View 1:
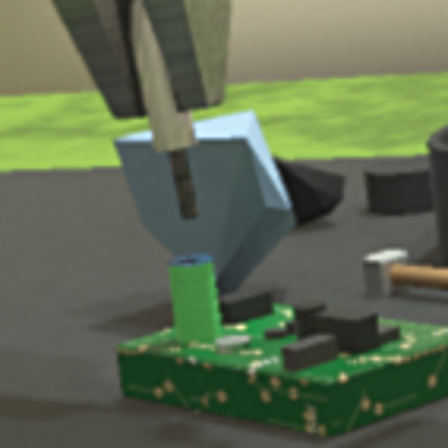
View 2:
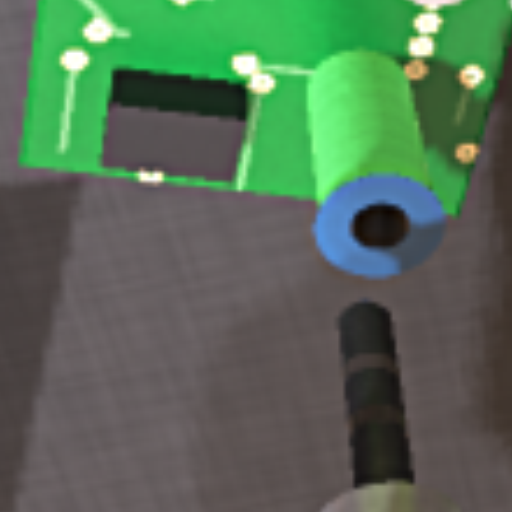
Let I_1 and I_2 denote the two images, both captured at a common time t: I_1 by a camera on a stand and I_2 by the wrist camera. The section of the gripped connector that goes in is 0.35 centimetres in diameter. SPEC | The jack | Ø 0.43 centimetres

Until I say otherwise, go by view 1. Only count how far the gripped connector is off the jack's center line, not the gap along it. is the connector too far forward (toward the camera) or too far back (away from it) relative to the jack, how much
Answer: too far back, 1.5 mm

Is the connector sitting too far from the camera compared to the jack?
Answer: Yes

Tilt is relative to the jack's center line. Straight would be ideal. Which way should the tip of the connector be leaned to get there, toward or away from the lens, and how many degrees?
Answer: Away from the lens, 4°

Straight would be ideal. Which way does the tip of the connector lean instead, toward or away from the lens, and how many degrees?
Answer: Toward the lens, 4°

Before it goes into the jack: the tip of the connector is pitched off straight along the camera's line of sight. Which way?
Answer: Toward the lens

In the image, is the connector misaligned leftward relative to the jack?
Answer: No

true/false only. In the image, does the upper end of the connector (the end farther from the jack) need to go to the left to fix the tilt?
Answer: false

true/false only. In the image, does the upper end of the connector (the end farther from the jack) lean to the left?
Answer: true

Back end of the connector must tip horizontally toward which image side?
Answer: Right
